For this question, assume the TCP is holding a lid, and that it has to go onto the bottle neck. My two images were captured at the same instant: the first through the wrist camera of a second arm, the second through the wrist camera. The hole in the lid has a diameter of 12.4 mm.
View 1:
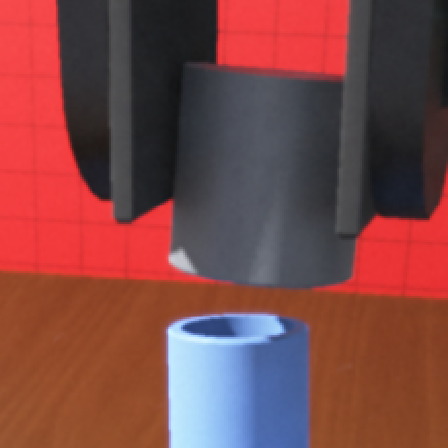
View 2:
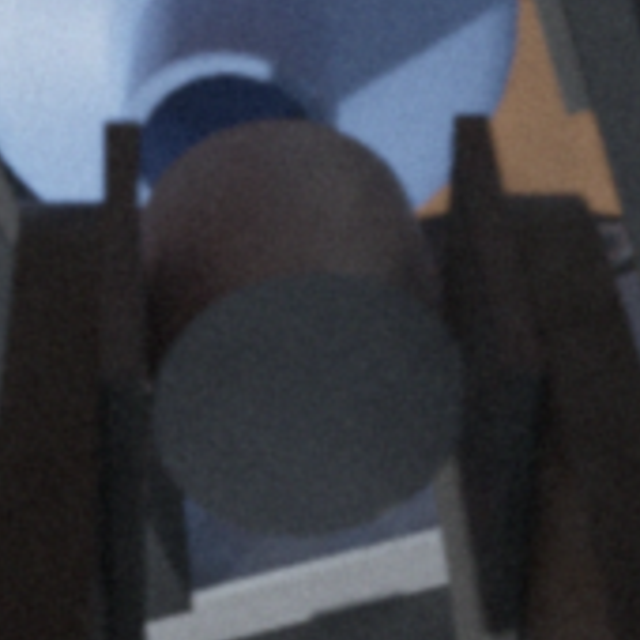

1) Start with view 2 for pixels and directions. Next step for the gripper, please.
Tilt the lid's rear end 7° left, pivoting on its leading end. Move the lid 2.7 mm left and 2.5 mm to the near side. Then guide it straight on.
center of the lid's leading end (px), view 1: [260, 269]
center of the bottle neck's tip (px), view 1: [238, 326]
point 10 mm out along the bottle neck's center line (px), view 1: [236, 206]
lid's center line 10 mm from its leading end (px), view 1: [273, 143]
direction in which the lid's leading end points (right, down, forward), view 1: [-0.08, 0.93, 0.35]
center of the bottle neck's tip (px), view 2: [227, 154]
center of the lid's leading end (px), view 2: [275, 244]
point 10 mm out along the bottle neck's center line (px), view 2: [223, 246]
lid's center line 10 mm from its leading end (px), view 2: [297, 346]
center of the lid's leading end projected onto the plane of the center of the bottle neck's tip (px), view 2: [275, 196]
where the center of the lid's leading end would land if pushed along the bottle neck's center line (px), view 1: [260, 333]
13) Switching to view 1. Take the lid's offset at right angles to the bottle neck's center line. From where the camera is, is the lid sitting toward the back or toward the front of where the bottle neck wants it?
front
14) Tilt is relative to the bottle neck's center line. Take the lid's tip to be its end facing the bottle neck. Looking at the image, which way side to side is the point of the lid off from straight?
Left
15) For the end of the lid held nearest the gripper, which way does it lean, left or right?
right
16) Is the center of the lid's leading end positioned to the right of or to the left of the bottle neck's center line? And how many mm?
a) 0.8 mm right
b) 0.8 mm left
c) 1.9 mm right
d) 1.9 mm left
c
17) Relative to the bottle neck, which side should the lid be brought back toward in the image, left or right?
Left
